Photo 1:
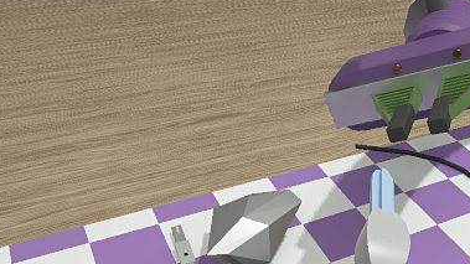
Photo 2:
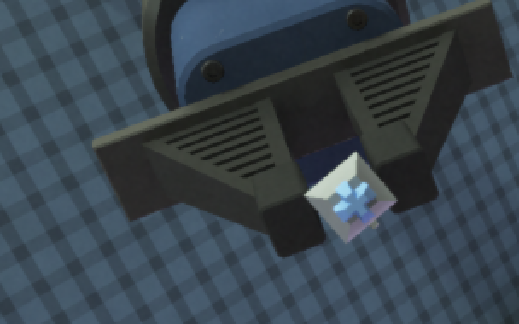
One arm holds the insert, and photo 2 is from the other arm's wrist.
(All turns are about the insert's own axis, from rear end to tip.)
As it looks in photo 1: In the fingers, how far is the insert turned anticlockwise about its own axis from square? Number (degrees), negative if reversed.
-19

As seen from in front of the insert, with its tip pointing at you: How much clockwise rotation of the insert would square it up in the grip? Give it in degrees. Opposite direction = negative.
19

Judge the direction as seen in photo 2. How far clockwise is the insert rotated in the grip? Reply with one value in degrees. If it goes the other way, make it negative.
-19
